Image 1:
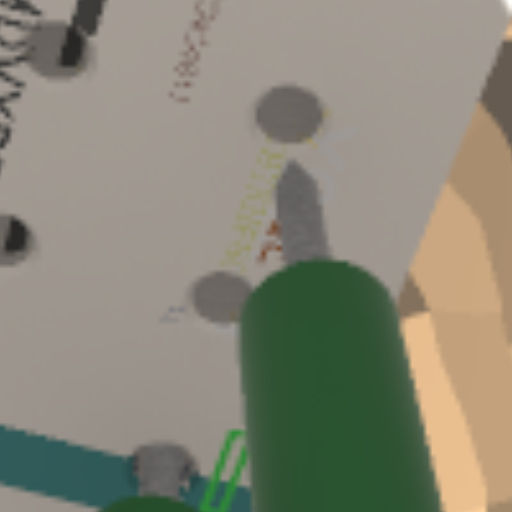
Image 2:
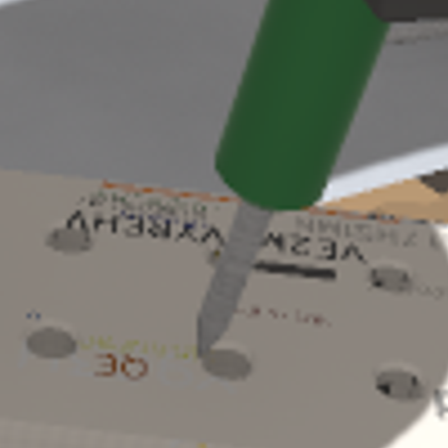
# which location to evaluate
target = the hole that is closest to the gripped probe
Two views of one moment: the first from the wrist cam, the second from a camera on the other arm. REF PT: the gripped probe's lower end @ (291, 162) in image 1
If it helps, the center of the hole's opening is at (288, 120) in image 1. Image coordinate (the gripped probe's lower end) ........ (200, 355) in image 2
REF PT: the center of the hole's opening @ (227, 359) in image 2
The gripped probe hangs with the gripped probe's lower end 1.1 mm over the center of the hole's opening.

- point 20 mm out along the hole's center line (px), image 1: (277, 264)
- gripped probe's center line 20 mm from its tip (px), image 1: (310, 282)
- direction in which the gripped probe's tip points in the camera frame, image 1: [-0.10, -0.35, 0.93]
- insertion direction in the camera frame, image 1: [0.02, -0.46, 0.89]
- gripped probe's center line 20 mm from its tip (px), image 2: (250, 222)
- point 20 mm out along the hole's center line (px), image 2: (251, 214)
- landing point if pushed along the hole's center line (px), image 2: (199, 363)
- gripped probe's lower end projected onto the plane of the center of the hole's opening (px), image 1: (292, 155)

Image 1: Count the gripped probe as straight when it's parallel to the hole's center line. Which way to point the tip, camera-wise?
Toward the camera.

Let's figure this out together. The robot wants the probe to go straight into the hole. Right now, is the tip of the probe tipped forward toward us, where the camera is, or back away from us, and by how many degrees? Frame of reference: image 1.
Back away from us, 8 degrees.

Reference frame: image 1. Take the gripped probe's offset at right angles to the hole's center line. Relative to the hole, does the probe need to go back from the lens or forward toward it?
Forward toward the lens, 3.4 mm.

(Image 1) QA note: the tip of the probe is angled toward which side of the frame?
Left

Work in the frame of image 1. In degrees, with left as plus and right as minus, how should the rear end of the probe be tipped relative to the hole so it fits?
+6°

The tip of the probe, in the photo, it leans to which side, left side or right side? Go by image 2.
left

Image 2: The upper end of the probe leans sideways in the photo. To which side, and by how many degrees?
Right, 9°
